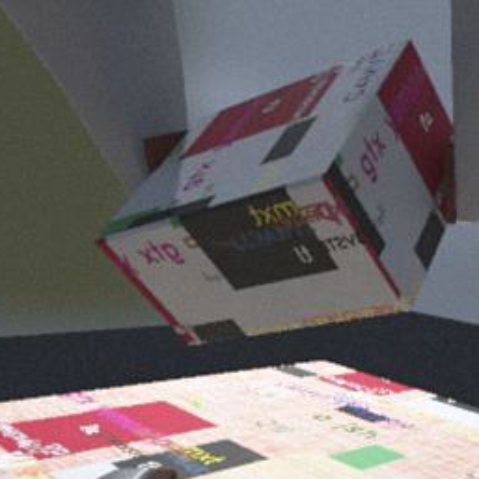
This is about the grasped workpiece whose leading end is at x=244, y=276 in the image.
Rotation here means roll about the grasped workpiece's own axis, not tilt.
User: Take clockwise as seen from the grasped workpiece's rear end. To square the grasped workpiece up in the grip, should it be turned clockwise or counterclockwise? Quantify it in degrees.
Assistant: 19° counterclockwise

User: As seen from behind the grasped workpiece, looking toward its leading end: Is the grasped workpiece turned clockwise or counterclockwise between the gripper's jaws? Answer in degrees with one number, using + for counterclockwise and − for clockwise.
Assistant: -19

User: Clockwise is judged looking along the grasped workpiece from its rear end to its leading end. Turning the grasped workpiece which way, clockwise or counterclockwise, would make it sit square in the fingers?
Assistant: counterclockwise
